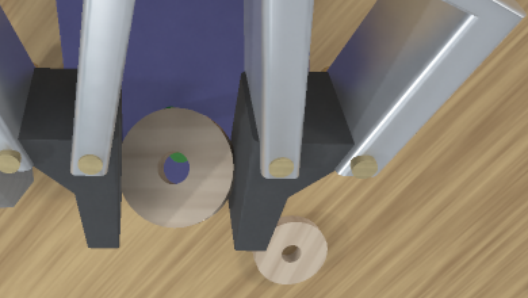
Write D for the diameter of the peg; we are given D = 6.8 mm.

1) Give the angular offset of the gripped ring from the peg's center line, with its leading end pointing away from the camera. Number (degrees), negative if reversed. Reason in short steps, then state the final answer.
Leading end at (179, 168)
10 mm back along its center line: (167, 167)
If it were straight, that would be at (184, 187)
The difference has a component of 20.5 px toward the camera
At about 4.3 px/mm, that's 20.5 / 4.3 = 4.8 mm
Its tail end leans asin(4.8 / 10) = 29° that way, so its leading end points away from the camera
Final answer: 29
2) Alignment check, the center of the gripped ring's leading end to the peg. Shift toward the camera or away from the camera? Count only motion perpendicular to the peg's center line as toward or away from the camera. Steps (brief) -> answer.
Leading end at (179, 168), peg at (181, 151)
Gap along the axis ≈ 29.5 mm
Pushed straight on, it lands at (166, 124)
Its miss has a component of 29.8 px toward the camera
Scale that way ≈ 3.45 px/mm
Offset = 29.8 / 3.45 = 8.6 mm
Final answer: away
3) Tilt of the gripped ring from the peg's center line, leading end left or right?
right
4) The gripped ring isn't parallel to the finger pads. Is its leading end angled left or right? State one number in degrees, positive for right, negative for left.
18
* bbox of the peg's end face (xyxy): [168, 139, 193, 162]
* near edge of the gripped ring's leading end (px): (169, 111)
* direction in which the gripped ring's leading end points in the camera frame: [0.32, 0.00, 0.95]
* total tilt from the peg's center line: 32 degrees
